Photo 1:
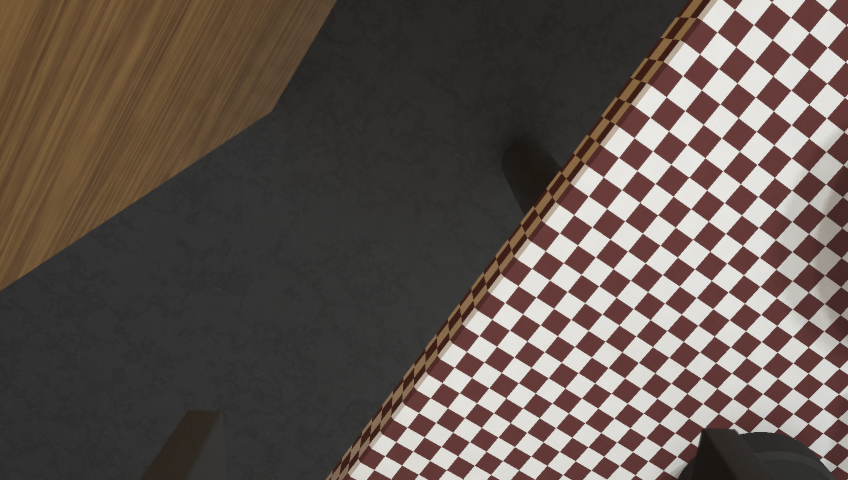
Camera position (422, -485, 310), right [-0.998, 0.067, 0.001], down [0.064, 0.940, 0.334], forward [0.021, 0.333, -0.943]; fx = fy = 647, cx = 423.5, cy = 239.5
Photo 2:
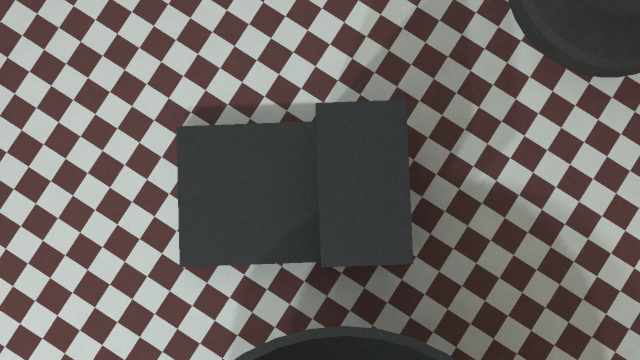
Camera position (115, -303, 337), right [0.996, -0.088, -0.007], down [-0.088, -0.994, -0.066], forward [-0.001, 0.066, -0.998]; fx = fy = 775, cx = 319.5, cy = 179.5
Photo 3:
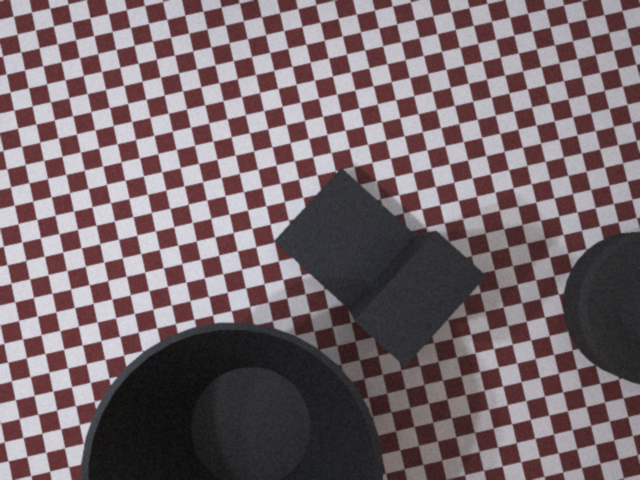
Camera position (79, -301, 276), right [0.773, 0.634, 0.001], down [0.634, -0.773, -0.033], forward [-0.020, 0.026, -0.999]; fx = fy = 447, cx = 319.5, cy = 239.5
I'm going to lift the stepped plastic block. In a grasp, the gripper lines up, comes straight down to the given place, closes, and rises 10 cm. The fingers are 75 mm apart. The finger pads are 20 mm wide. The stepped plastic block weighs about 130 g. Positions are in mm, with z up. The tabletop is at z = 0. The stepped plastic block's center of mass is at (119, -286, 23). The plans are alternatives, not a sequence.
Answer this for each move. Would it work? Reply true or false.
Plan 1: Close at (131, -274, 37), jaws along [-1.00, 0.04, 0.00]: true
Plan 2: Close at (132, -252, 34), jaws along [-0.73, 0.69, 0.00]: false
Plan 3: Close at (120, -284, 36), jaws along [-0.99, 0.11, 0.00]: true
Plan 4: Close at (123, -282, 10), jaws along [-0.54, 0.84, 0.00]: false
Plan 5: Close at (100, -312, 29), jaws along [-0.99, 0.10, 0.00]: false
